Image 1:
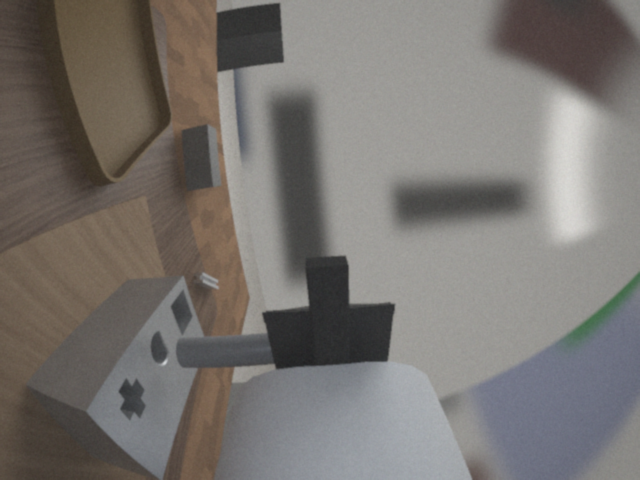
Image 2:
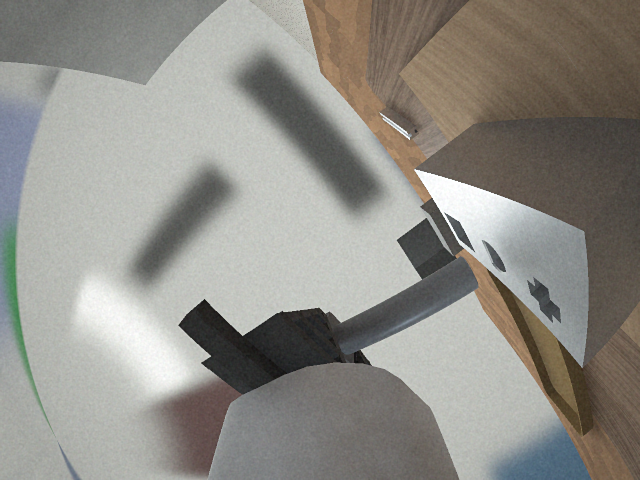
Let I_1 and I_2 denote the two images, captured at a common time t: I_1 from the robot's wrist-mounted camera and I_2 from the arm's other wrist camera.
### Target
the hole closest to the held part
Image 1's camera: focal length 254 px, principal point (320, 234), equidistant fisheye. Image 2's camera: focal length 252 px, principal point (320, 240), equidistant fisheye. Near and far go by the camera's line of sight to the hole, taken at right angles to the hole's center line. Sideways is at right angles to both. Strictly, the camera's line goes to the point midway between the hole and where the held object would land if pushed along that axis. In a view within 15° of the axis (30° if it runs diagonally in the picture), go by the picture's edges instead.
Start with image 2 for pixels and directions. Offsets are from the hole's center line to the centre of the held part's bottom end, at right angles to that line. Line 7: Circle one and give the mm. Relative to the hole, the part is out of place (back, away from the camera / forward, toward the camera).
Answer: Forward, toward the camera, 1.4 mm
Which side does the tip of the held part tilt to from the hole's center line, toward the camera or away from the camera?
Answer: toward
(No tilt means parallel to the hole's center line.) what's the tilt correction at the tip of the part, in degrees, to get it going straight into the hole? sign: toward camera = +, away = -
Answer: -2°
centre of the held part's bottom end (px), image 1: (181, 352)
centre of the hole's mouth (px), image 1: (160, 348)
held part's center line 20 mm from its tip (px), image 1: (222, 351)
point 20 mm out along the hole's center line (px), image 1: (196, 349)
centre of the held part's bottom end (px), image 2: (470, 271)
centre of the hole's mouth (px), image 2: (493, 257)
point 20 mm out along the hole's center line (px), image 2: (454, 287)
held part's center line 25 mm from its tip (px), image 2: (416, 303)
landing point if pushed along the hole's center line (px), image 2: (492, 254)
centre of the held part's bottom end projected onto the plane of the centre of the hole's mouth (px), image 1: (161, 351)
